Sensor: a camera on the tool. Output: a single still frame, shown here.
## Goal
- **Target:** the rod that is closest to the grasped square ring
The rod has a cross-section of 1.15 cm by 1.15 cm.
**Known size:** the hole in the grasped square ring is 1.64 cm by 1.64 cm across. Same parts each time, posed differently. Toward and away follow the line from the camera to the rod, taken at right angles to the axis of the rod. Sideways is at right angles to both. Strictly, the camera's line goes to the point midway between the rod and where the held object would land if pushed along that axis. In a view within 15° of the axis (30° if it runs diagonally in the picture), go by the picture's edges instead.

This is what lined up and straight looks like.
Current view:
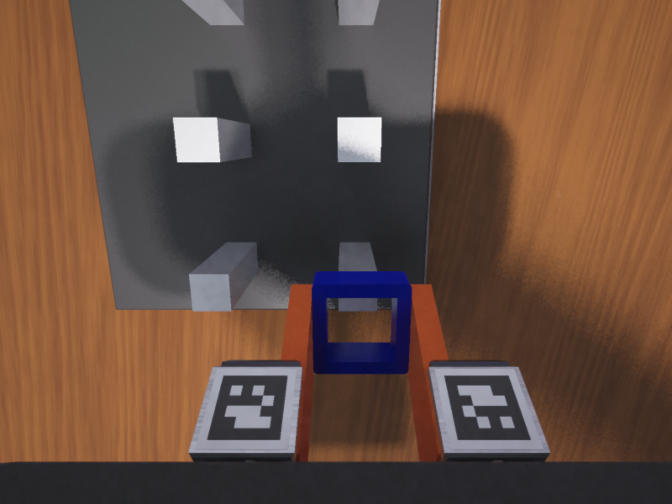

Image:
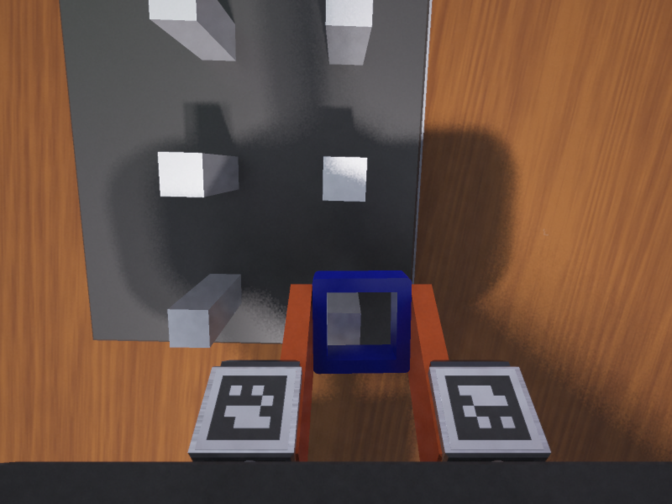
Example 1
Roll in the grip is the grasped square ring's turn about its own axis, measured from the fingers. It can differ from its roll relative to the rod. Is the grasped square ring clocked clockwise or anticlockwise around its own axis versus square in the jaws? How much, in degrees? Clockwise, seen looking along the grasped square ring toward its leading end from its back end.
0 degrees
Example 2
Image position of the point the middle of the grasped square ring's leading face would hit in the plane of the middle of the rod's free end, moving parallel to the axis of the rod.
(357, 301)
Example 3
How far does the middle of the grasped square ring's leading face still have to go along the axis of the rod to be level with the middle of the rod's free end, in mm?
10.8 mm

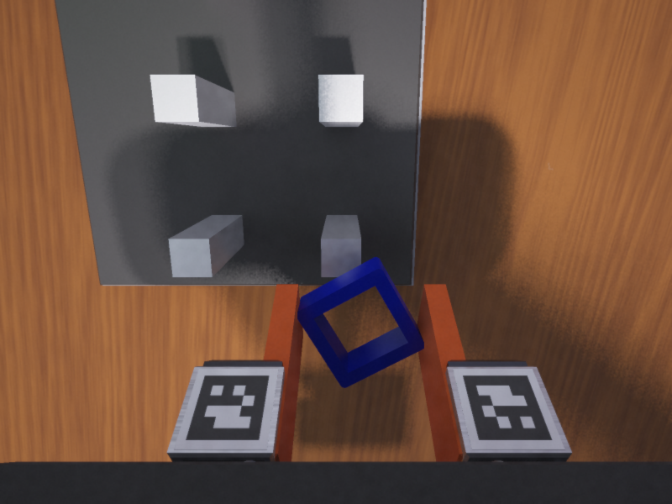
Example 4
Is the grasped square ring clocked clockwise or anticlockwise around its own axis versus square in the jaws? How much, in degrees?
anticlockwise, 30 degrees
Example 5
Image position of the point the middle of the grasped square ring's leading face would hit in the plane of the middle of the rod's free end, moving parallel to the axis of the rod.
(357, 292)
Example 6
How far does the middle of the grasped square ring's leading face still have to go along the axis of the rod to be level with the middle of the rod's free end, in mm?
15.3 mm

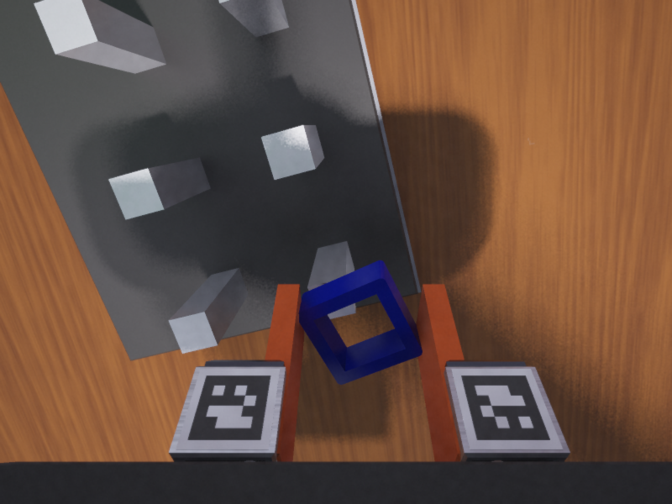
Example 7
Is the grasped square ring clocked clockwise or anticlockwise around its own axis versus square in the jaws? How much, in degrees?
anticlockwise, 27 degrees
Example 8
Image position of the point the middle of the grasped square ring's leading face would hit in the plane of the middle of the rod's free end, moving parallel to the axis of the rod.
(359, 292)
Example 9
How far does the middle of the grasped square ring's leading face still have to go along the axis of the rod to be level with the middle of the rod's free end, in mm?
13.4 mm

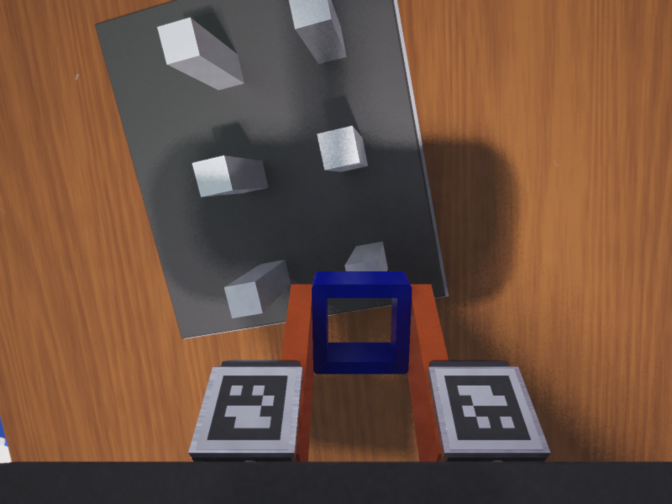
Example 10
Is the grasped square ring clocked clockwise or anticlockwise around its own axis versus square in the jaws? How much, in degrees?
0 degrees
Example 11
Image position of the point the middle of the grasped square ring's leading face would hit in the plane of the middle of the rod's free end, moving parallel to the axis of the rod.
(367, 283)
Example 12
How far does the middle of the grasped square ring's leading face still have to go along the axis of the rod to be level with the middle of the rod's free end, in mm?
Hard to tell from nearly end-on: probably 22 to 36 mm. A look from the side would settle it.

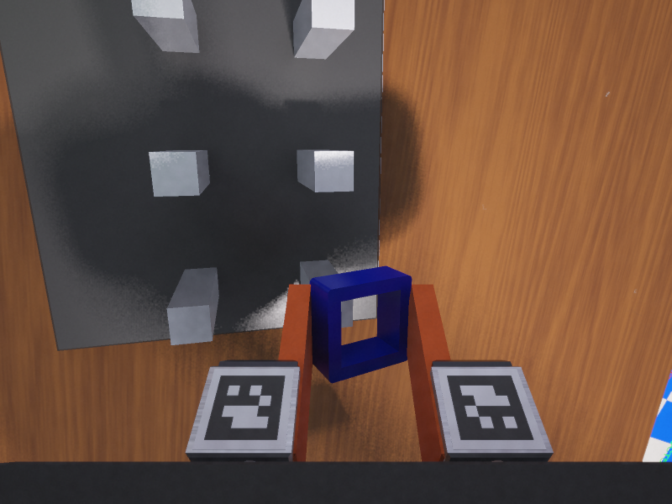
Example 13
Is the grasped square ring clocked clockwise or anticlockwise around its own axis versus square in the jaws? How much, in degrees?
0 degrees
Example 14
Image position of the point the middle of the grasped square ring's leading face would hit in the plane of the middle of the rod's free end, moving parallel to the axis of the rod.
(332, 285)
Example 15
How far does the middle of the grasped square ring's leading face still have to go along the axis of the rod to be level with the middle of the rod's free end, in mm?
22.6 mm

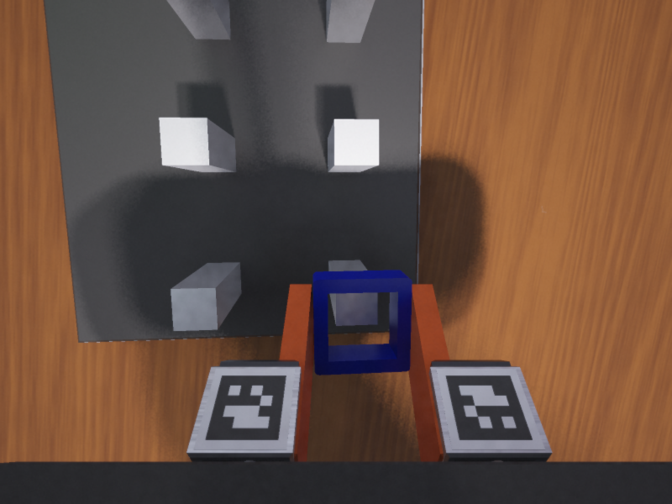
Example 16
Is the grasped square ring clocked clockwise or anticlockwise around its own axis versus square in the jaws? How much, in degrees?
0 degrees
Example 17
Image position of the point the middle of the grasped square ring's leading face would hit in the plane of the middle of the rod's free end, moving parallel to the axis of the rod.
(355, 307)
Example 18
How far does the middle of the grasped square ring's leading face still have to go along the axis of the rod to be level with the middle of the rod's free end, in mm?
6.7 mm

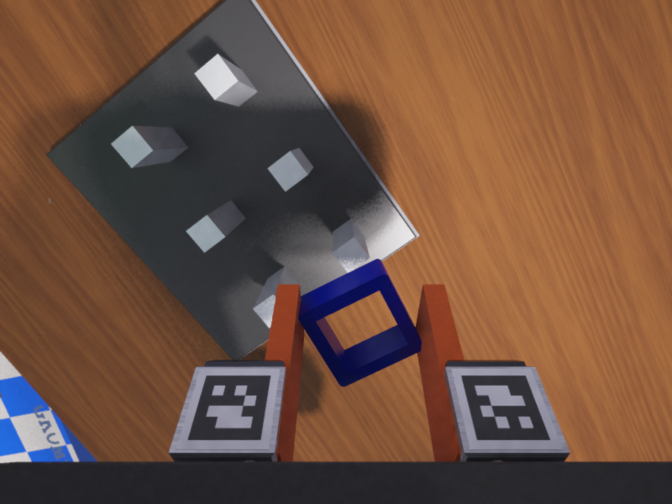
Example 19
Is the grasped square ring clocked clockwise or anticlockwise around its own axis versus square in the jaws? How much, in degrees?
anticlockwise, 27 degrees
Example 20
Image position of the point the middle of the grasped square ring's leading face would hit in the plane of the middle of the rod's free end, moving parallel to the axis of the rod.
(350, 244)
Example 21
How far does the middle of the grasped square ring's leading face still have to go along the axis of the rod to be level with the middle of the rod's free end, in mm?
69.5 mm
